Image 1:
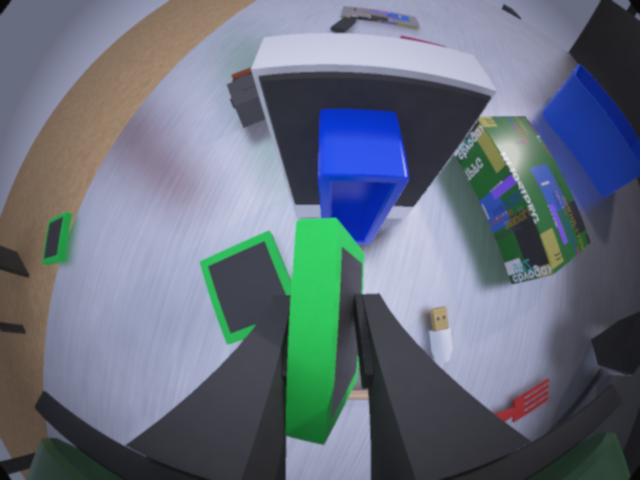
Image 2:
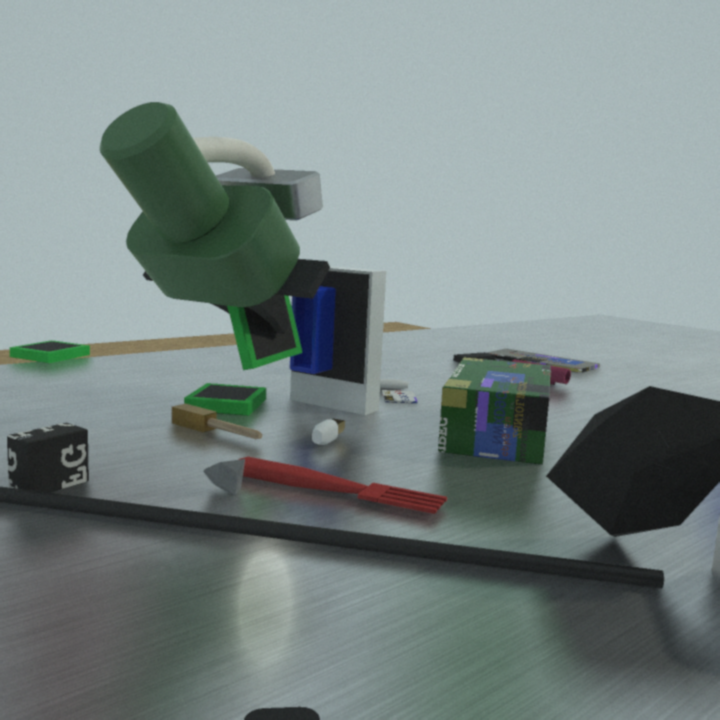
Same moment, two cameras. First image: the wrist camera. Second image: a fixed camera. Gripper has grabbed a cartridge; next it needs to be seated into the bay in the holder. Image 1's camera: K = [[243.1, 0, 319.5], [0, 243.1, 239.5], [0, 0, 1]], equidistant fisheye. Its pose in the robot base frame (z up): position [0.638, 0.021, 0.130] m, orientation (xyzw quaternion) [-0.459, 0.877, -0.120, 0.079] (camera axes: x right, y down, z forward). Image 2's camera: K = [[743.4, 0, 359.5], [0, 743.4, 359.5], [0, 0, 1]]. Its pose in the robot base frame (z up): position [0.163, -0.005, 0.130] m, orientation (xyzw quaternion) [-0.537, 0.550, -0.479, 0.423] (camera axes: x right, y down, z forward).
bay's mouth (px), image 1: [353, 221]
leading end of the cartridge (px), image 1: [340, 239]
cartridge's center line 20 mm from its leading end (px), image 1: [336, 310]
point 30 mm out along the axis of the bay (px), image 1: [354, 315]
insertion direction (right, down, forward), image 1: [0.02, -0.96, 0.28]
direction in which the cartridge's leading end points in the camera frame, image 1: [0.05, -0.98, 0.19]
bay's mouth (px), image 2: [303, 330]
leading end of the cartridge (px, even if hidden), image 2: [290, 320]
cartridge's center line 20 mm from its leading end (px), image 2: [270, 325]
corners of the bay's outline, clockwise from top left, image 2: [295, 292], [313, 294], [310, 368], [293, 365]
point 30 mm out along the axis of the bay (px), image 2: [275, 335]
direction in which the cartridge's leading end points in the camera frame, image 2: [0.56, -0.22, 0.80]
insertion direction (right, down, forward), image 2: [0.53, -0.13, 0.84]
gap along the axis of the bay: 8 mm
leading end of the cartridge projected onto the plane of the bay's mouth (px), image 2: [297, 319]
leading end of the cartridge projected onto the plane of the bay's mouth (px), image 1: [339, 212]
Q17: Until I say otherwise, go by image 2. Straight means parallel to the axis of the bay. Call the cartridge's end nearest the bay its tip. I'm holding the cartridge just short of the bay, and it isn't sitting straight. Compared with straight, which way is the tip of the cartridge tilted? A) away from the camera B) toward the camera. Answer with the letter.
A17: B
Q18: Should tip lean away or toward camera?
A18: away
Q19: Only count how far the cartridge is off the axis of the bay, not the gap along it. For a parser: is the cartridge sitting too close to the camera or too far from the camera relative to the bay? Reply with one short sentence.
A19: It is too far from the camera.
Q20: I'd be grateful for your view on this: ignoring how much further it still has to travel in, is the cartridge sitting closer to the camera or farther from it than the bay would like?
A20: farther
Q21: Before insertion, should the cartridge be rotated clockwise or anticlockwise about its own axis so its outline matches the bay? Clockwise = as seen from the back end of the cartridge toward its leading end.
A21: clockwise
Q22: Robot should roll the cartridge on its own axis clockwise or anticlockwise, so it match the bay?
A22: clockwise
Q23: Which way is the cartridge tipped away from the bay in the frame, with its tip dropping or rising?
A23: rising
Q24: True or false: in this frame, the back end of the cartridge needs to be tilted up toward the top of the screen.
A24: True
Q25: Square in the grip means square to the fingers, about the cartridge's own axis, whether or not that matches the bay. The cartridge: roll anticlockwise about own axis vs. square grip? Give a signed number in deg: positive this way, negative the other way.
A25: 15
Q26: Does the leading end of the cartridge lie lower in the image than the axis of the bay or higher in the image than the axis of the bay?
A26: higher
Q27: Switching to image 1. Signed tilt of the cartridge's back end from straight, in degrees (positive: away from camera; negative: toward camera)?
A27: +5°
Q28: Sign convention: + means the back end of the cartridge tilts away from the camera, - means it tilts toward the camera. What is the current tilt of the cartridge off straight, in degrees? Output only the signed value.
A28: +5
